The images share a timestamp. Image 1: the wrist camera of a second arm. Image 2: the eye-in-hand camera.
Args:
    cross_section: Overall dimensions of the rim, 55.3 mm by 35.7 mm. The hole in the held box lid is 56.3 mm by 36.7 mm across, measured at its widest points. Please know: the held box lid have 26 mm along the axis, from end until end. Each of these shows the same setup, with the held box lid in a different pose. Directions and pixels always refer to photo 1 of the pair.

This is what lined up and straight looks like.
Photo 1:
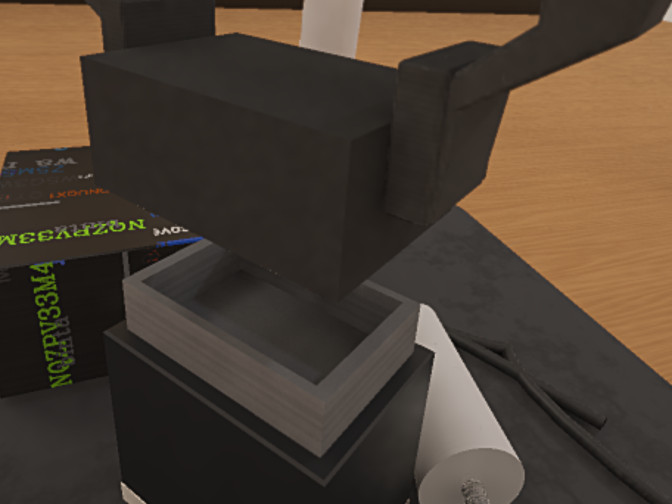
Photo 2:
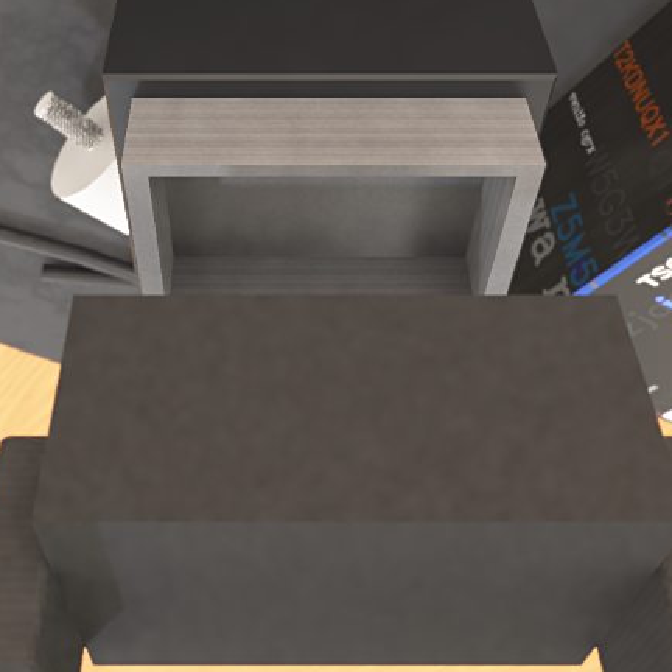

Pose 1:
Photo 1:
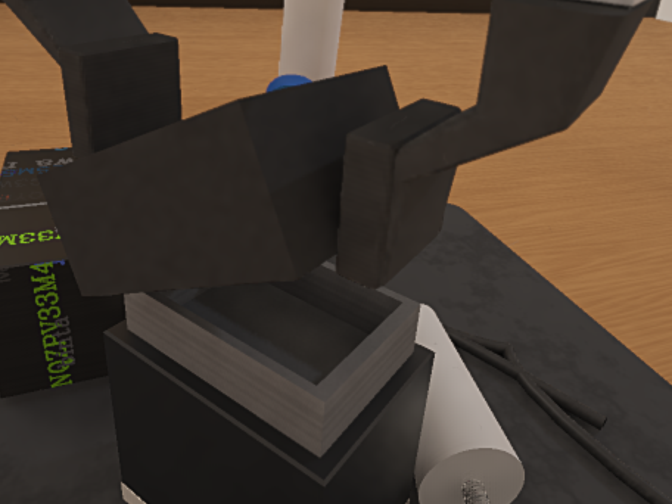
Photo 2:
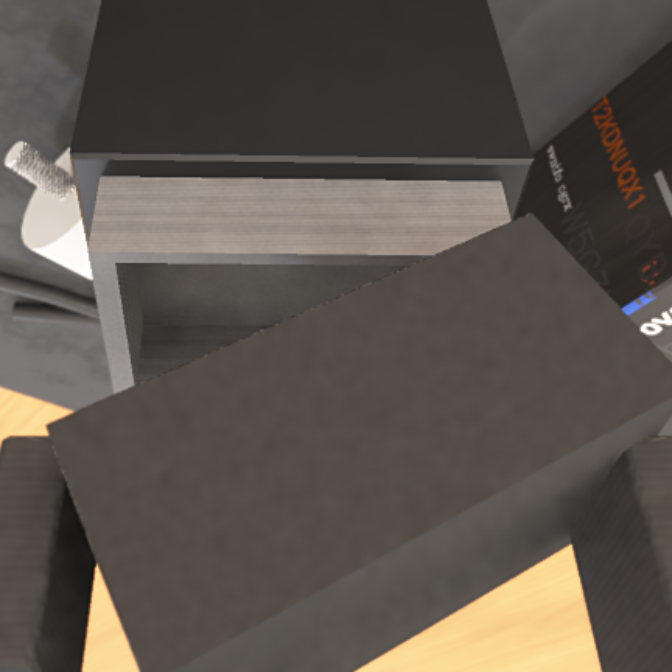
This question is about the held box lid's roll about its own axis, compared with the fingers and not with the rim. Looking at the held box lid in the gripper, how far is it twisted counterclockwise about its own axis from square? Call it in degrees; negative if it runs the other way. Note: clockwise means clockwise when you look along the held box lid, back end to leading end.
-1

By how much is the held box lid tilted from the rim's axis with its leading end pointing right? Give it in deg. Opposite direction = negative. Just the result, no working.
19

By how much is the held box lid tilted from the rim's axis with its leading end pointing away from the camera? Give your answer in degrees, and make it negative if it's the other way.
-20

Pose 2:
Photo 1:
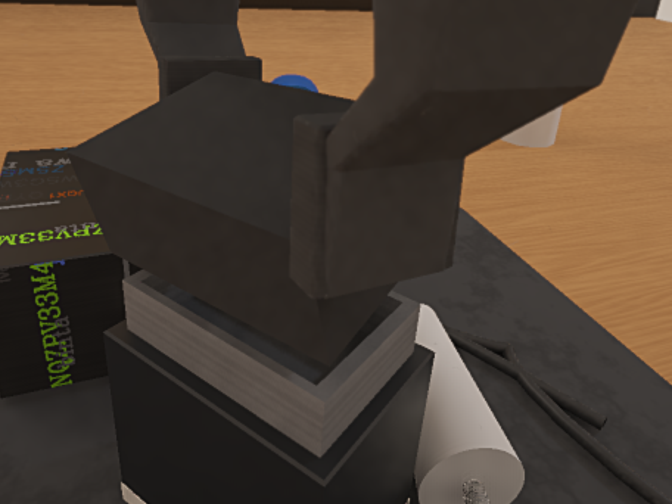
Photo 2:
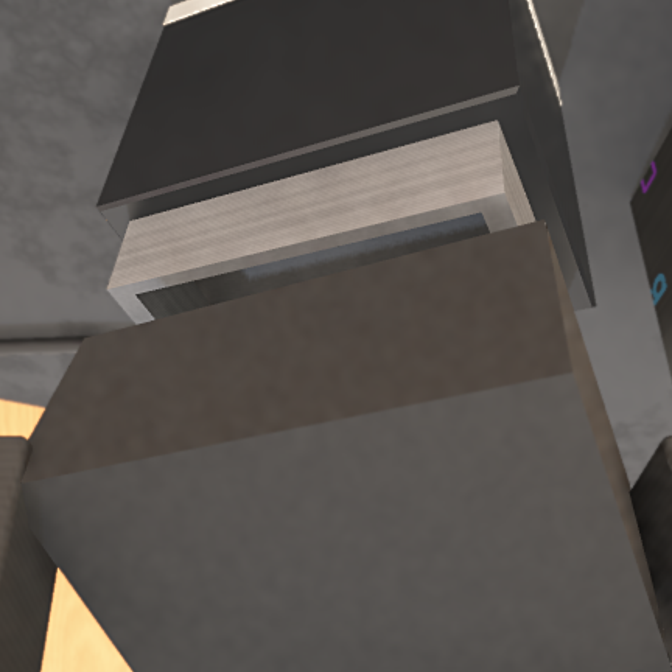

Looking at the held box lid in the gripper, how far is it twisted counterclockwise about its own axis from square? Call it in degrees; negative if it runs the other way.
23

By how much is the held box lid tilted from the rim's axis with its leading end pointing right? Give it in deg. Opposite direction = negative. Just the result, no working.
11

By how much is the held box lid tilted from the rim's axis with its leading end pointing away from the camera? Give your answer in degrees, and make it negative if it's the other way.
8
